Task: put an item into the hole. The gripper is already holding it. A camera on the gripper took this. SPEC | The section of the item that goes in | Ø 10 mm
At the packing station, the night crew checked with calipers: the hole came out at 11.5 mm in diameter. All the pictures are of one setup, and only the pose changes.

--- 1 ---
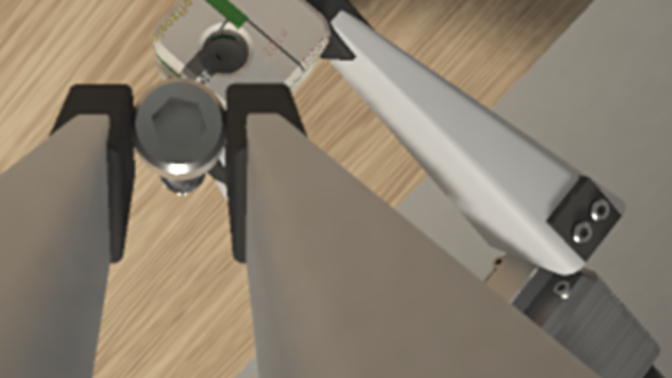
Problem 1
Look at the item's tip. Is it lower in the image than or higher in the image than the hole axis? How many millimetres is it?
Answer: 32 mm lower

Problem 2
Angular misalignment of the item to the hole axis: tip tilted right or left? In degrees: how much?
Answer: 0.2° right

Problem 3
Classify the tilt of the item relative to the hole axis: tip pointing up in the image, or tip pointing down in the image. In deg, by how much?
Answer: 3.0° down

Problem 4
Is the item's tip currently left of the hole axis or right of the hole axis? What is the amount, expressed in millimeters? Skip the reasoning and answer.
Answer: 10 mm left

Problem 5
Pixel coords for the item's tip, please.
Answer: [182, 171]

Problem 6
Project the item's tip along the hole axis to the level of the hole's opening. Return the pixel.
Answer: [182, 181]

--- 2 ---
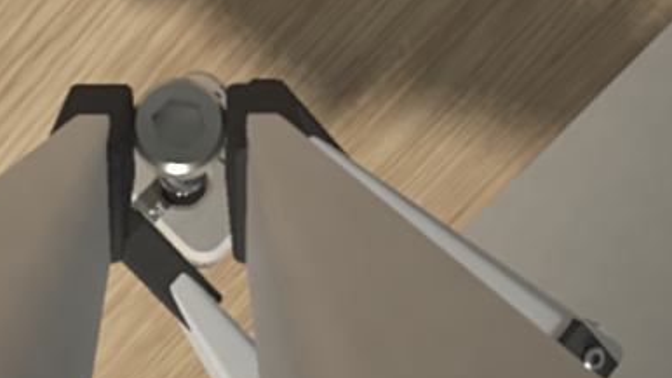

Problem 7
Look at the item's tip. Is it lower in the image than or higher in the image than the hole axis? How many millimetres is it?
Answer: 0 mm

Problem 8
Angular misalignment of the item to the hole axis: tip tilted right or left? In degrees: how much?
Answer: 0.0°

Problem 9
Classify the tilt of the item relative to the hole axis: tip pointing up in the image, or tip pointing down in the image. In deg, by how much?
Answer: 0.0°

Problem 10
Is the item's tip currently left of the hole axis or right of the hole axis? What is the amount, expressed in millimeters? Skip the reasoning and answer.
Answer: 0 mm

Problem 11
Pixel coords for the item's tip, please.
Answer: [182, 171]

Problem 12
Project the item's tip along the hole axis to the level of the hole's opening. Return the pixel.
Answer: [182, 180]

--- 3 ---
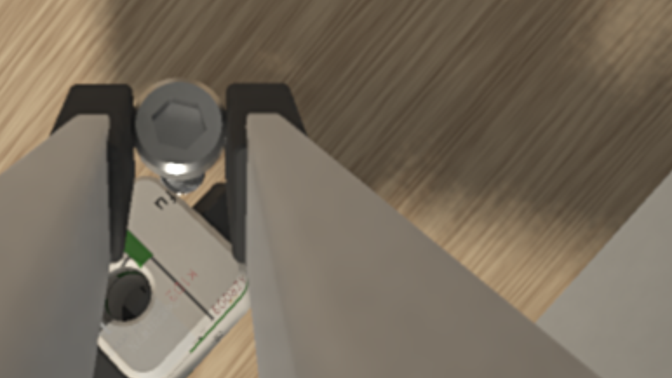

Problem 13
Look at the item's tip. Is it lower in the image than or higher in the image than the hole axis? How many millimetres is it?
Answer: 23 mm higher

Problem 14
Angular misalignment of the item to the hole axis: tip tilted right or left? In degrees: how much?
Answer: 7.0° left

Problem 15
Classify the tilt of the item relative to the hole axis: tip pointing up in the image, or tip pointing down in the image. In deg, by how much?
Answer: 7.5° up

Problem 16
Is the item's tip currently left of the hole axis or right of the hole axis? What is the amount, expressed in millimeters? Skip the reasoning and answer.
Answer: 14 mm right

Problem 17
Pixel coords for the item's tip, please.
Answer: [182, 171]

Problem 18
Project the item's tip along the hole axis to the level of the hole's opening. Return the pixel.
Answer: [188, 185]

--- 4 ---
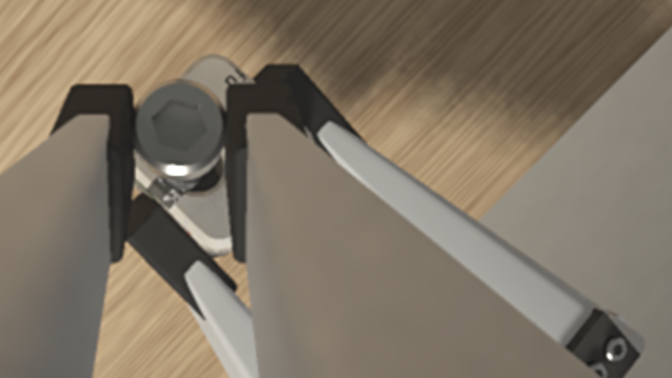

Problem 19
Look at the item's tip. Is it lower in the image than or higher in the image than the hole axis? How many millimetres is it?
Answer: 2 mm lower

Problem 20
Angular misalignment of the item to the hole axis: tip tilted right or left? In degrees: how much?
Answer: 0.9° left

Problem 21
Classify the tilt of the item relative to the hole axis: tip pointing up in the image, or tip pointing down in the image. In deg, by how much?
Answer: 1.2° up

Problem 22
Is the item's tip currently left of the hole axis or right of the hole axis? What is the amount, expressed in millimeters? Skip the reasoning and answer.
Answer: 4 mm left

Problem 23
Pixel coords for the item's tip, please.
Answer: [179, 168]

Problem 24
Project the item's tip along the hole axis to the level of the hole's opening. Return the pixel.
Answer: [179, 173]

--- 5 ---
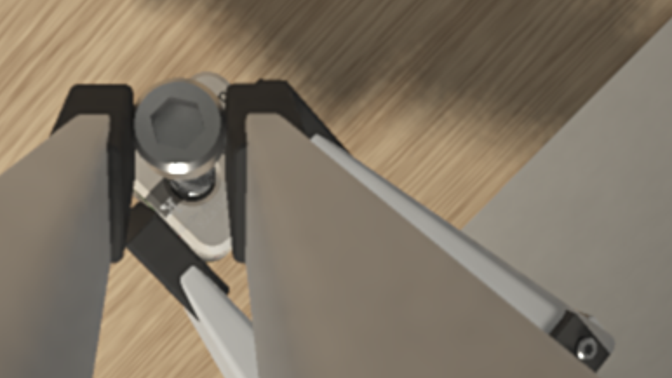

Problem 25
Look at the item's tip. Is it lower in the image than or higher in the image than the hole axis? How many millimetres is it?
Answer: 2 mm lower

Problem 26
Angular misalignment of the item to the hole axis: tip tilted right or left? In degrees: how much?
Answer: 3.1° right

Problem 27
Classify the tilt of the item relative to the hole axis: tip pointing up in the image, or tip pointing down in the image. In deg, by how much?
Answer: 0.2° down

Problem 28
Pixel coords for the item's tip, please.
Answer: [192, 172]

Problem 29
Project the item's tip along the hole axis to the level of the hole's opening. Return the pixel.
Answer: [192, 186]
